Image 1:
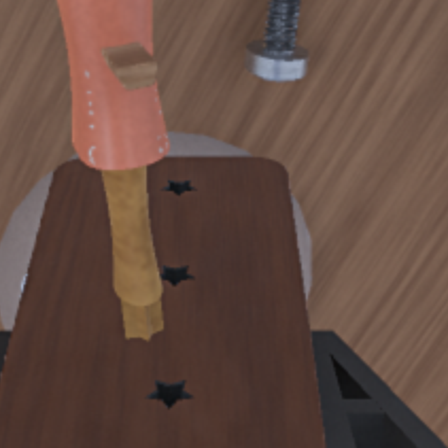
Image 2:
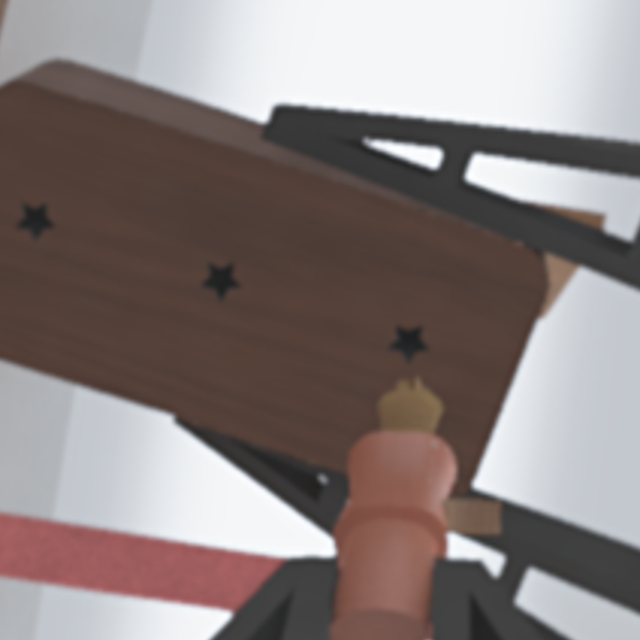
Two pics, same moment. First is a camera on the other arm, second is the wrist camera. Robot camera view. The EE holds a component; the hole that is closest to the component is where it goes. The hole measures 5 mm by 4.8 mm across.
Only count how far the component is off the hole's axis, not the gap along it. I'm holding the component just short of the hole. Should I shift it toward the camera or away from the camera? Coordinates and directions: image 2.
I should shift it toward the camera.
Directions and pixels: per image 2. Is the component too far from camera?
Yes
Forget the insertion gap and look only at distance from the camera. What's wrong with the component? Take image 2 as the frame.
Too far from the camera.
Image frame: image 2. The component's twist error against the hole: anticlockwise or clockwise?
The twist error is anticlockwise.
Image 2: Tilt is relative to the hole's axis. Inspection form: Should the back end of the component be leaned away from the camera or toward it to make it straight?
The back end should be leaned 4° toward the camera.
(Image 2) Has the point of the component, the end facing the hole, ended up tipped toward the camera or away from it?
Toward the camera
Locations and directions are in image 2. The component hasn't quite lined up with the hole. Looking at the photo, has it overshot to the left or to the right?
It has overshot to the right.
